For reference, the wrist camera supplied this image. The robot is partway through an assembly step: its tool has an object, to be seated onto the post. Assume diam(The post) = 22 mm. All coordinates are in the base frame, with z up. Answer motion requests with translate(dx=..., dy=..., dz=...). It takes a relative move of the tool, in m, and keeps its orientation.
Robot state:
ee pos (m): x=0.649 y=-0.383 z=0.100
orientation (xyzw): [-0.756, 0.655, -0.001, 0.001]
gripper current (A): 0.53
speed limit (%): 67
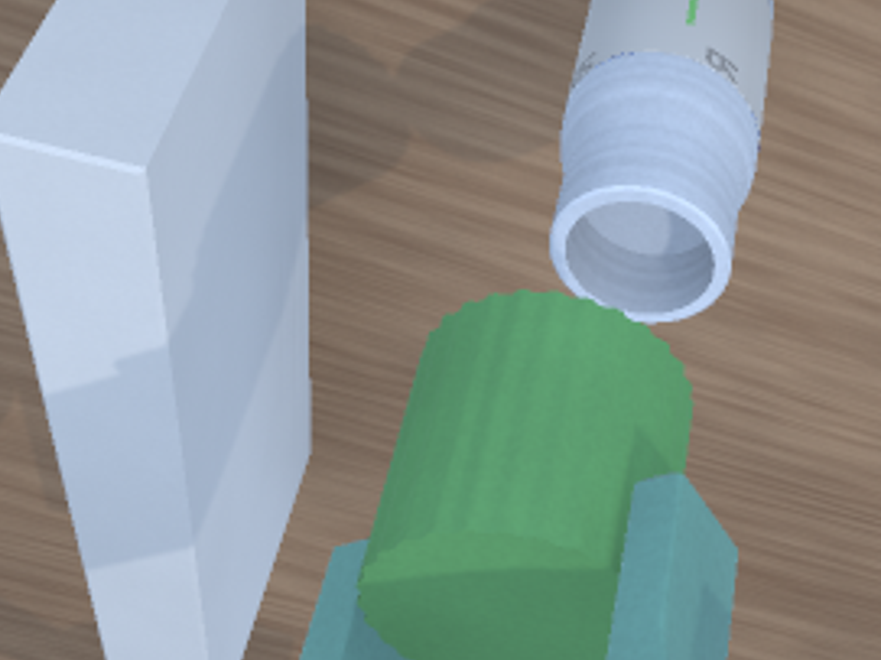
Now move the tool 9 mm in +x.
translate(dx=0.009, dy=0.000, dz=0.000)
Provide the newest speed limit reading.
67%
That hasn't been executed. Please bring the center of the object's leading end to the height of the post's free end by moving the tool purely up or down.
translate(dx=0.000, dy=0.000, dz=-0.029)
